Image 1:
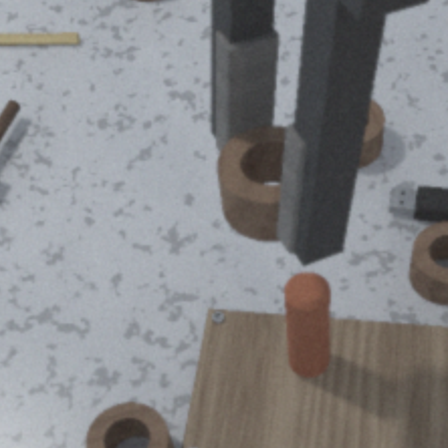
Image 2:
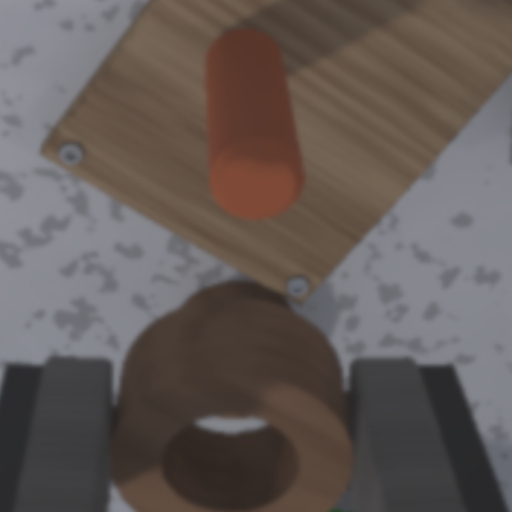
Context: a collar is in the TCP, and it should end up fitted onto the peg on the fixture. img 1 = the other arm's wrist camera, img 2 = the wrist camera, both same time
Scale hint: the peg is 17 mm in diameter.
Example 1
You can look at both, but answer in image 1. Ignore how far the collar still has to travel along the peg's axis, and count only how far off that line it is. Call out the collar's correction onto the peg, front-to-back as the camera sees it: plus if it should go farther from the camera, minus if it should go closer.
-2 mm
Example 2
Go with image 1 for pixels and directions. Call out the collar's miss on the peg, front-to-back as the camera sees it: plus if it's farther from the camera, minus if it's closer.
+2 mm
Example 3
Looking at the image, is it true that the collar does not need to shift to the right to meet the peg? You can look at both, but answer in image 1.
No
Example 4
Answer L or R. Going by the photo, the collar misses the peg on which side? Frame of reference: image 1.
L
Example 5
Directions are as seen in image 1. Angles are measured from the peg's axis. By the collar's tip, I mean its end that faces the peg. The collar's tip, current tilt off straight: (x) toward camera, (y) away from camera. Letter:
x
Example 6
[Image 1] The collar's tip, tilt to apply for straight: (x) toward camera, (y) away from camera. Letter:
y
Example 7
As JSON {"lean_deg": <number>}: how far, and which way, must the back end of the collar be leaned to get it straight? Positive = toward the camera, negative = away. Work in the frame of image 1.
{"lean_deg": 3}
